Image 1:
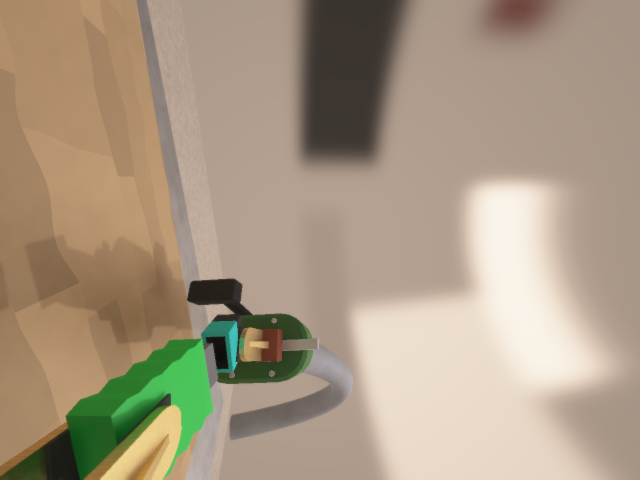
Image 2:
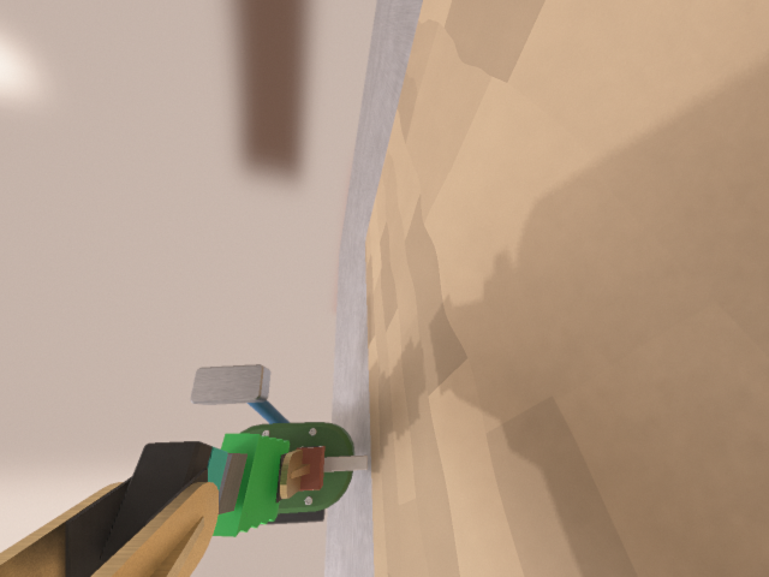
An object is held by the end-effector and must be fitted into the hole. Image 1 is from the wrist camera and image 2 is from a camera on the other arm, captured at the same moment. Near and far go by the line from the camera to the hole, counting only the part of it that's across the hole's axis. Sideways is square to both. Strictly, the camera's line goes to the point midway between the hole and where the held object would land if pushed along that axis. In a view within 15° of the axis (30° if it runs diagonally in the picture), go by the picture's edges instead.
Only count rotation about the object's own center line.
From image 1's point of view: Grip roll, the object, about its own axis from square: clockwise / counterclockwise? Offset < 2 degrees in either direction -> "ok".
Counterclockwise

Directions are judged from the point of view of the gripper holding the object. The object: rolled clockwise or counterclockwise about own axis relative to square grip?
Counterclockwise

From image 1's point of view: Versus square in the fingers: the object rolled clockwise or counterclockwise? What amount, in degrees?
Counterclockwise, 4 degrees
